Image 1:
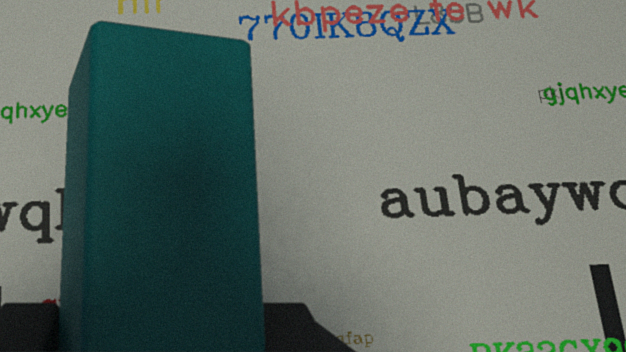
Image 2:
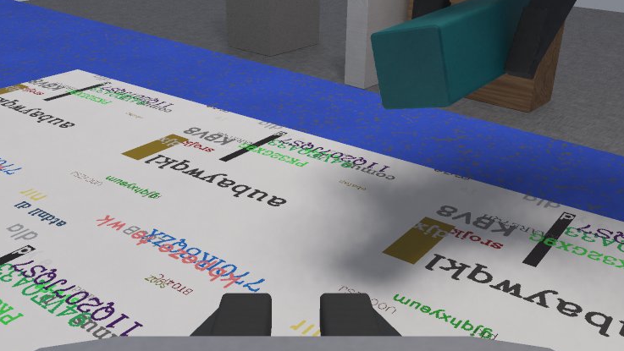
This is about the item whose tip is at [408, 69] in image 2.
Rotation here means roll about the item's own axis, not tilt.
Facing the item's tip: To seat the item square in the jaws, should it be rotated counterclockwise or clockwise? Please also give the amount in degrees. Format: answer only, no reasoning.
Clockwise, 15°
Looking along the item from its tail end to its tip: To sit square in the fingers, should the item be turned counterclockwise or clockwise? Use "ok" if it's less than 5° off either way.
Counterclockwise
